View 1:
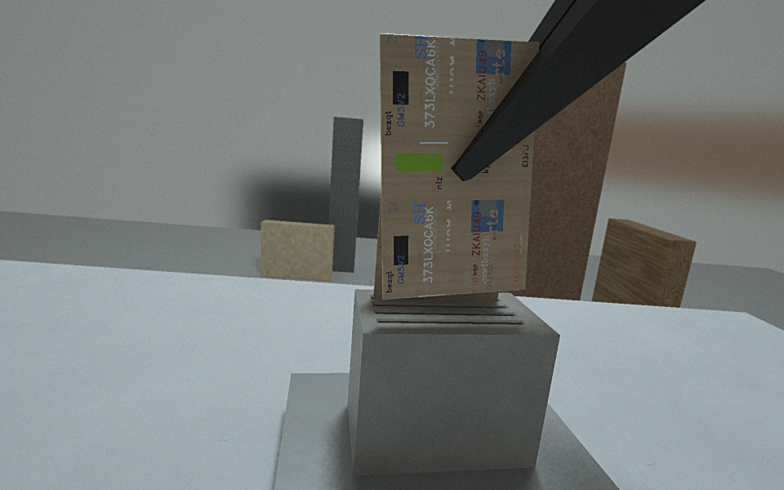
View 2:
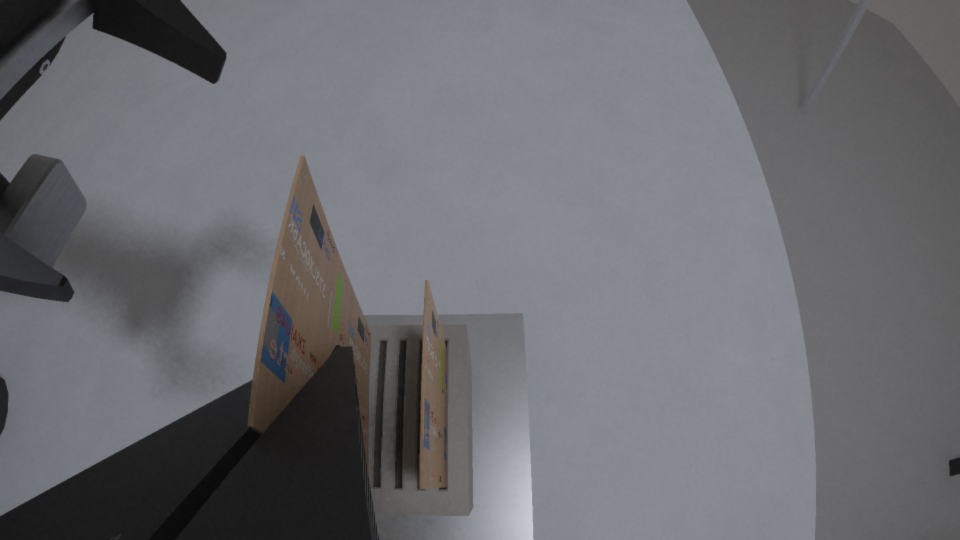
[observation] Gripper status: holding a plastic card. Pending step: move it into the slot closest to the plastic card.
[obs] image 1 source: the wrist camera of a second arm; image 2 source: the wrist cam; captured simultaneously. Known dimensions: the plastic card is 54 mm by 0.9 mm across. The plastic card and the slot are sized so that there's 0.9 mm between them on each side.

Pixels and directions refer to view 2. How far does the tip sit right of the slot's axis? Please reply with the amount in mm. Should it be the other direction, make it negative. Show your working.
Tip at (367, 404), slot at (378, 411)
Gap along the axis ≈ 11.2 mm
Pushed straight in, it lands at (375, 410)
Its miss has a component of 3.4 px left
Scale that way ≈ 2.65 px/mm
Offset = 3.4 / 2.65 = 1.3 mm
=> -1.3

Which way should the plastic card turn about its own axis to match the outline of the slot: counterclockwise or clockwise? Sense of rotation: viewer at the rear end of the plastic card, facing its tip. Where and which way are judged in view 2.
Clockwise

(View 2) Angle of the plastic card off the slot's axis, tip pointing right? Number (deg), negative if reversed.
-3

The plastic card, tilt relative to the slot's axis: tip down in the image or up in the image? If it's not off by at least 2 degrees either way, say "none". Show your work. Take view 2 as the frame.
Tip at (367, 404)
50 mm back along its center line: (328, 349)
If it were straight, that would be at (314, 364)
The difference has a component of 15.9 px up in the image
At about 4.07 px/mm, that's 15.9 / 4.07 = 3.9 mm
Its rear end leans asin(3.9 / 50) = 4° that way, so its tip points down in the image
=> Down
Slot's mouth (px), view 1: (452, 321)
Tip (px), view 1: (456, 294)
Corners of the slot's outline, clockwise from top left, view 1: (377, 319), (521, 321), (524, 323), (378, 322)
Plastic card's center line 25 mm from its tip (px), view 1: (457, 225)
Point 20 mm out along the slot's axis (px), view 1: (458, 270)
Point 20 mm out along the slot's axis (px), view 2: (364, 400)
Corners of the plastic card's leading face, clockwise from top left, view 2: (368, 336), (371, 336), (368, 479), (366, 479)
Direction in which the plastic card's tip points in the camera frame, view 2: [-0.05, 0.54, 0.84]
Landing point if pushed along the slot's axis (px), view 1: (452, 323)
